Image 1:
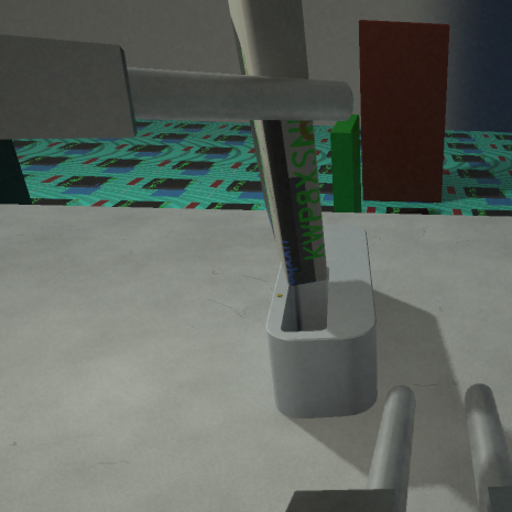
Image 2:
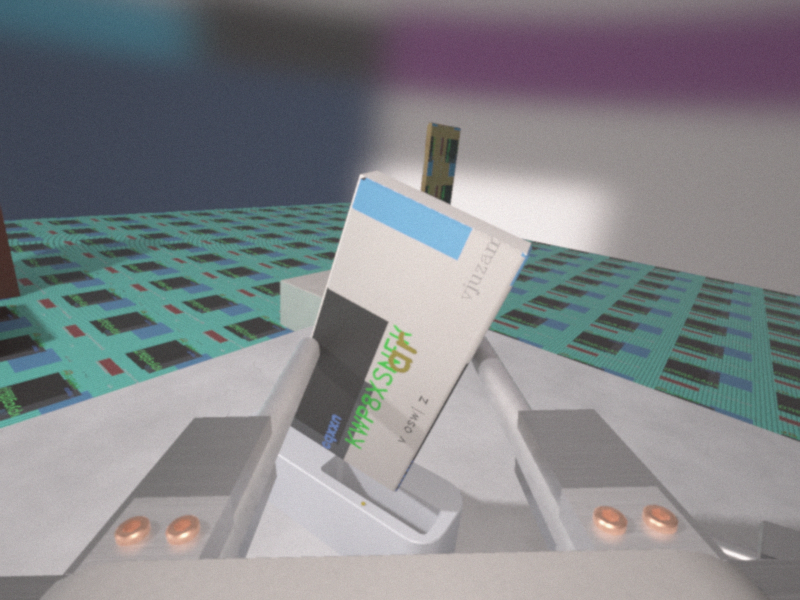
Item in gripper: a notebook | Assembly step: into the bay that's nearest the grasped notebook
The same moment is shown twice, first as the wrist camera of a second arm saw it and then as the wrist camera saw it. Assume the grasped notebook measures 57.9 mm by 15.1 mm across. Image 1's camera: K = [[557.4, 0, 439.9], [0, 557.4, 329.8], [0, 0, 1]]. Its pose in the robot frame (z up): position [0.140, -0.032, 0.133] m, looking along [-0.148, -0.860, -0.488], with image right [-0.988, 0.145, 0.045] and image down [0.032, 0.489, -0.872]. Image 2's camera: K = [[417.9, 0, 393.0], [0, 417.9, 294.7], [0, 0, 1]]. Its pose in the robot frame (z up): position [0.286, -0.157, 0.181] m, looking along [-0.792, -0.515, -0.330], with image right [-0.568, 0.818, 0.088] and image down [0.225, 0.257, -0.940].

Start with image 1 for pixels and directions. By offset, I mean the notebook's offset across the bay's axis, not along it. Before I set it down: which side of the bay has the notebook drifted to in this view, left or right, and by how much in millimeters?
Left, 3.4 millimeters

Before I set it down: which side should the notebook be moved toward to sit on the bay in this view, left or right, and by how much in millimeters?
Right, 3.4 millimeters

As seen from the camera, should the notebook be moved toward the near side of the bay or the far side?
near

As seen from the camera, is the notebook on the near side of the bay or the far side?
far

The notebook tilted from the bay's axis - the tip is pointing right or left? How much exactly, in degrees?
right, 2 deg

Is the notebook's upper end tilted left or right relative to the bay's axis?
left

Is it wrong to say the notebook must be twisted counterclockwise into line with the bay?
Yes

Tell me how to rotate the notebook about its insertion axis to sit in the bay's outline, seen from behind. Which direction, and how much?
Clockwise, 13 degrees

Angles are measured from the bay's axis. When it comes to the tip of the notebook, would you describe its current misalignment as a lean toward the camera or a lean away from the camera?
Away

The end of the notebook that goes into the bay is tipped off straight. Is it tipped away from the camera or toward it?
away

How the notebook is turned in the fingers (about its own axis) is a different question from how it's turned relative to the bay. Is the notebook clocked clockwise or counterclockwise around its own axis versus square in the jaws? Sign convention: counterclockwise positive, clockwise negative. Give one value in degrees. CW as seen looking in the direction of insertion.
-24
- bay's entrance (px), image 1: (307, 295)
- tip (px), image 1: (294, 238)
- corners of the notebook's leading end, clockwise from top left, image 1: (266, 201), (296, 197), (326, 280), (291, 287)
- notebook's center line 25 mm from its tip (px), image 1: (286, 185)
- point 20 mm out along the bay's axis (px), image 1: (303, 248)
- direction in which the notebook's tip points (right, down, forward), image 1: [-0.08, 0.68, 0.73]
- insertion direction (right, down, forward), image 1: [-0.04, 0.87, 0.49]
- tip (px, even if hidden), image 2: (345, 446)
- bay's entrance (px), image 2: (378, 489)
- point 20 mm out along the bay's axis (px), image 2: (381, 453)
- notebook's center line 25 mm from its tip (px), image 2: (362, 408)
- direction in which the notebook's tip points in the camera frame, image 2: [-0.33, 0.81, 0.48]
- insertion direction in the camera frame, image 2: [-0.09, 0.94, 0.33]
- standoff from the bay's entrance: 18.0 mm
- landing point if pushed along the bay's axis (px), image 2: (344, 478)
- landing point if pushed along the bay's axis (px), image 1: (297, 279)
